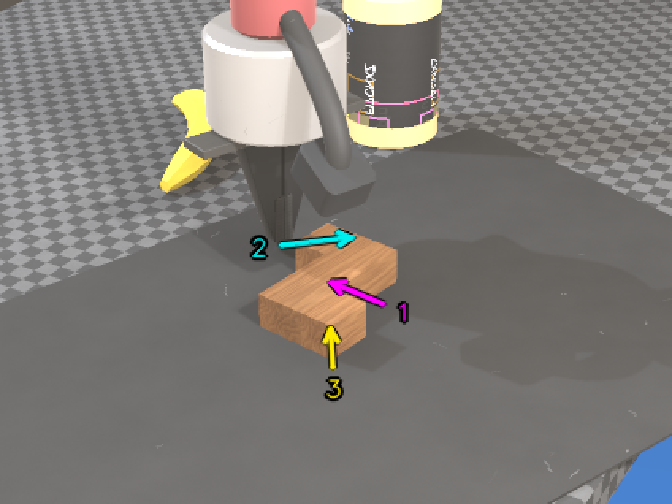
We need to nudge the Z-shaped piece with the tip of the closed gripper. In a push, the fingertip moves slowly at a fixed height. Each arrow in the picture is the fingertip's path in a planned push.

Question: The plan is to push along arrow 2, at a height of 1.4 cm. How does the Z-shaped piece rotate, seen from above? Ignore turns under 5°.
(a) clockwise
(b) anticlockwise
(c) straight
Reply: a
